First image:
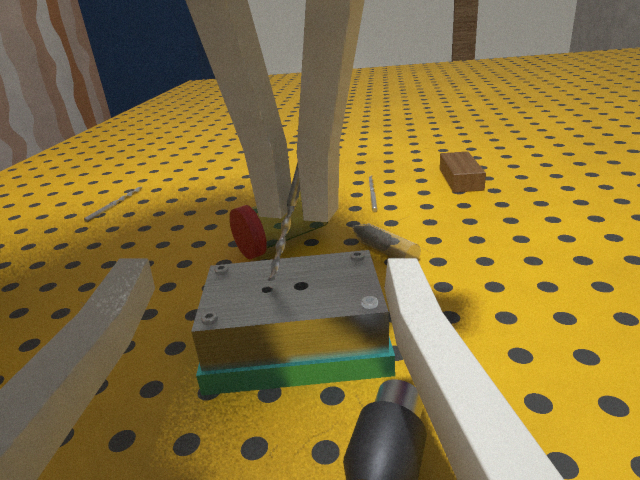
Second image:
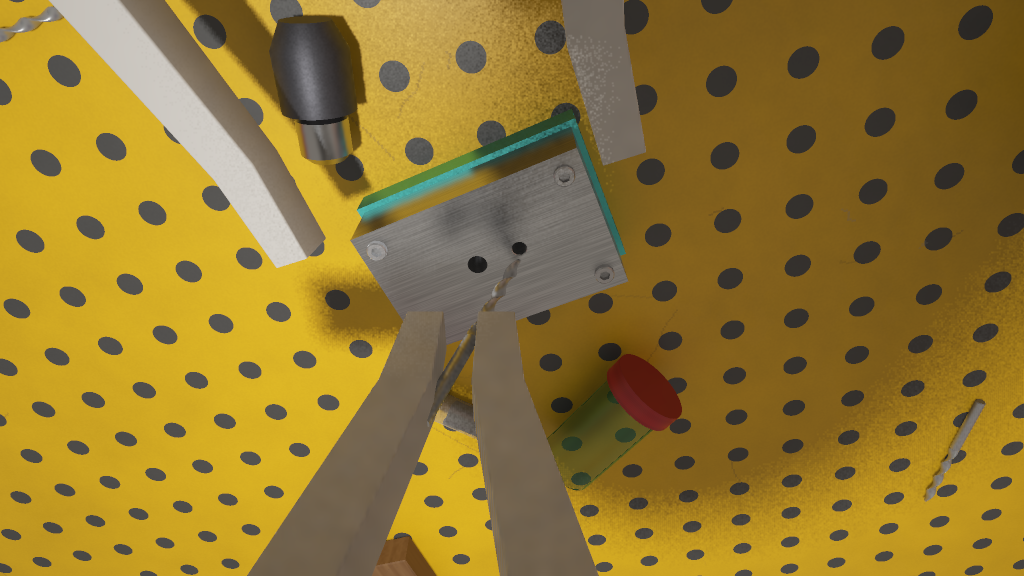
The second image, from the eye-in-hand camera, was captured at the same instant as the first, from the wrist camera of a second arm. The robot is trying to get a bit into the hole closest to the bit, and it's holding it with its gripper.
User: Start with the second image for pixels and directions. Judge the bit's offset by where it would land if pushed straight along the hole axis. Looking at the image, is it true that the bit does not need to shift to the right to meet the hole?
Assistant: No
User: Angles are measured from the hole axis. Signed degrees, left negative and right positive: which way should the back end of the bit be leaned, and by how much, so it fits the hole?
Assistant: +19°
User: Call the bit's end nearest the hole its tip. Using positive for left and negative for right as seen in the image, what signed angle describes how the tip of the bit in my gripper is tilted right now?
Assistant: -19°
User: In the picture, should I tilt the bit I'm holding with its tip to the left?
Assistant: Yes
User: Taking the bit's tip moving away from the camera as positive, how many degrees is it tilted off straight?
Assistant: -6°
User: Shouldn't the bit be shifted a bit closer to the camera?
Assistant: Yes
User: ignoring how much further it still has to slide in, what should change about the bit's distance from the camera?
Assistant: make it closer
